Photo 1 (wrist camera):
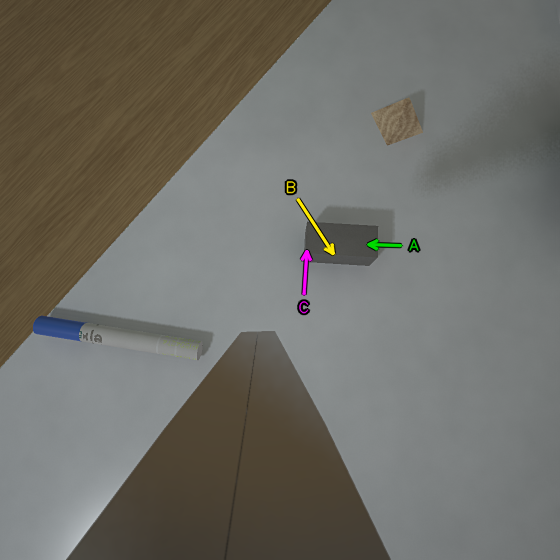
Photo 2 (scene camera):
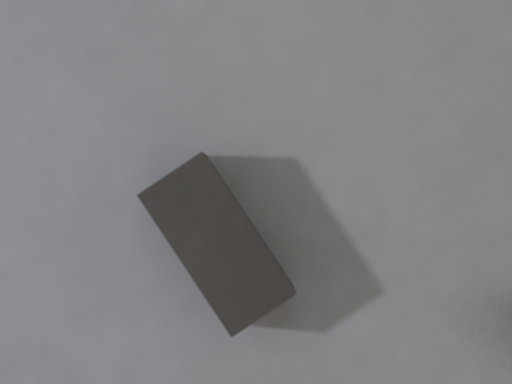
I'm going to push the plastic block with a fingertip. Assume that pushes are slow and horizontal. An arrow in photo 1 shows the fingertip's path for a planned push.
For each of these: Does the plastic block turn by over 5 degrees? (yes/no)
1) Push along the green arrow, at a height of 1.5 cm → no
